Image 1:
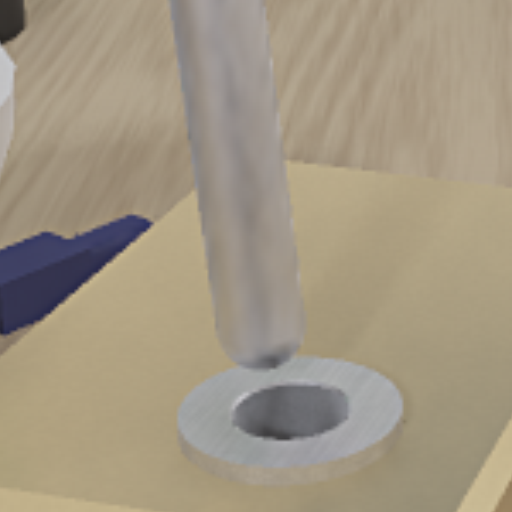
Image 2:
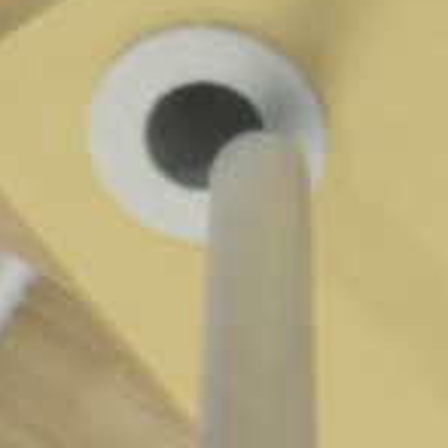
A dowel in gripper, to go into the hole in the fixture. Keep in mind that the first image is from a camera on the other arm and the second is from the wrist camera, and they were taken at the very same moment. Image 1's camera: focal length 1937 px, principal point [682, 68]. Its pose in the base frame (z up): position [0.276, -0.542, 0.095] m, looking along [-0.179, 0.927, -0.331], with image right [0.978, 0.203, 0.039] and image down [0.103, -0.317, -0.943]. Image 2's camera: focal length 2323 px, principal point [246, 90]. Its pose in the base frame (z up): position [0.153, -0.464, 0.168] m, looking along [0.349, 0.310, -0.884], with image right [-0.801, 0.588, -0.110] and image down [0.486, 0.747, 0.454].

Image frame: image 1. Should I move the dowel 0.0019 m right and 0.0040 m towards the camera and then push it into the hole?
No. Swing the dowel's tail end 5° right and 4° towards the camera, pivoting on its leading end. Then make that move, and slide it straight in.
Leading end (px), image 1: [266, 365]
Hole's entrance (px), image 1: [291, 409]
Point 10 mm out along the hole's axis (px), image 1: [287, 300]
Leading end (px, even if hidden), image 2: [260, 159]
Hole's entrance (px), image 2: [205, 138]
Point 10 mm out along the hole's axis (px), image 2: [188, 204]
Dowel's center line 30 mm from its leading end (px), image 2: [257, 370]
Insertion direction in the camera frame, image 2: [0.11, -0.45, 0.88]
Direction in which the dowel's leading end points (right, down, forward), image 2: [0.01, -0.41, 0.91]
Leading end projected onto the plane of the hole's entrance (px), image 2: [263, 146]
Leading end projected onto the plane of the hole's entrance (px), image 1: [267, 387]
